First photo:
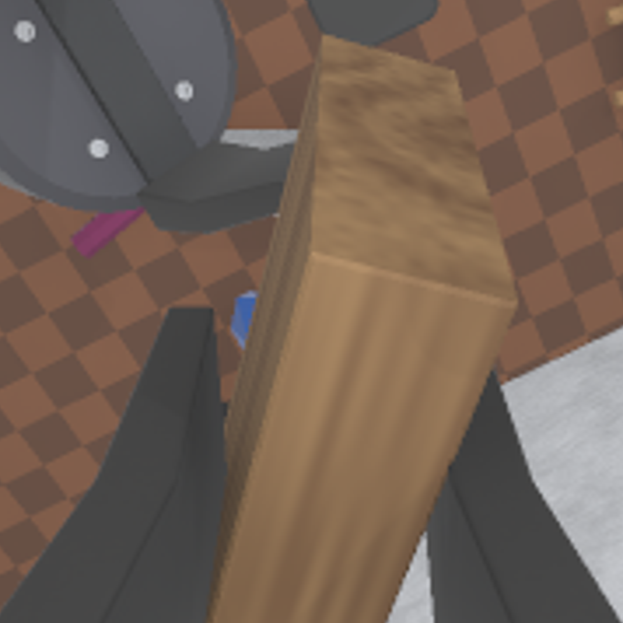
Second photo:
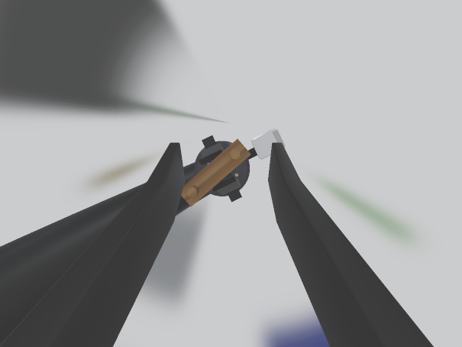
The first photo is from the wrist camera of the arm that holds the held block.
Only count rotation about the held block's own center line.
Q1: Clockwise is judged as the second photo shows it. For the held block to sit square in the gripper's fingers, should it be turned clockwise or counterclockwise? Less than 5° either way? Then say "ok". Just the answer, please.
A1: Clockwise
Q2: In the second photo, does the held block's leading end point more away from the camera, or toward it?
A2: Toward
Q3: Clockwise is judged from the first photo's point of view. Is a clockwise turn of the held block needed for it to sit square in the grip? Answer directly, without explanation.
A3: No
